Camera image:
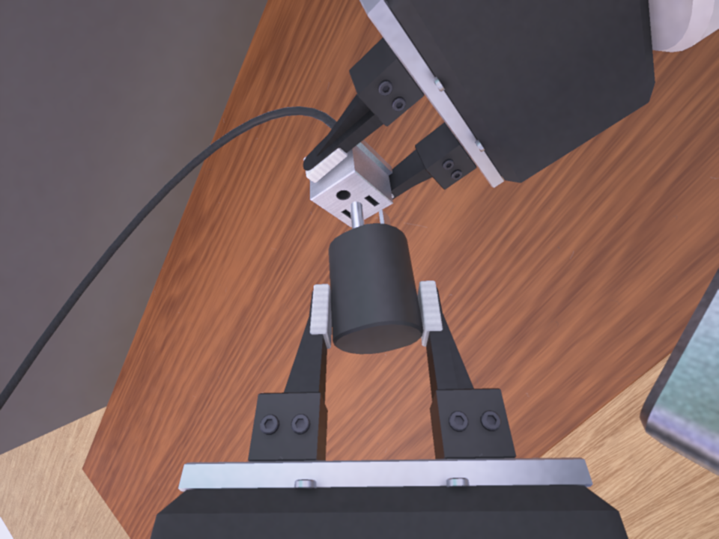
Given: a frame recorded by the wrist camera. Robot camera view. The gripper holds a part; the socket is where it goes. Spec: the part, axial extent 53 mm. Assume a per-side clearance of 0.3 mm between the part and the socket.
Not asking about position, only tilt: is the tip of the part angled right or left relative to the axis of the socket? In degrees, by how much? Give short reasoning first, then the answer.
Tip at x=363, y=212
50 mm back along its center line: x=377, y=331
If it were straight, that would be at x=377, y=331
The difference has a component of 0.0 px right
At about 3.06 px/mm, that's 0.0 / 3.06 = 0.0 mm
Its tail end leans asin(0.0 / 50) = 0° that way
Final answer: 0°
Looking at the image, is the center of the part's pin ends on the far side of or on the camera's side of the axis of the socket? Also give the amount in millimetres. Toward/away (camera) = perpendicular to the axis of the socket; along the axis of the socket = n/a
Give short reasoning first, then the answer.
Tip at x=363, y=212, socket at x=352, y=202
Gap along the axis ≈ 9.4 mm
Pushed straight in, it lands at x=361, y=194
Its miss has a component of 6.3 px towards the camera
Scale that way ≈ 1.63 px/mm
Offset = 6.3 / 1.63 = 3.9 mm
Final answer: 3.9 mm to the camera's side
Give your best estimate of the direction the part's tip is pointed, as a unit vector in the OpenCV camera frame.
[-0.08, -0.86, 0.51]
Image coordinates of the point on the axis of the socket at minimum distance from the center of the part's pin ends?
x=354, y=219
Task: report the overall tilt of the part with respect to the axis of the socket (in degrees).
0
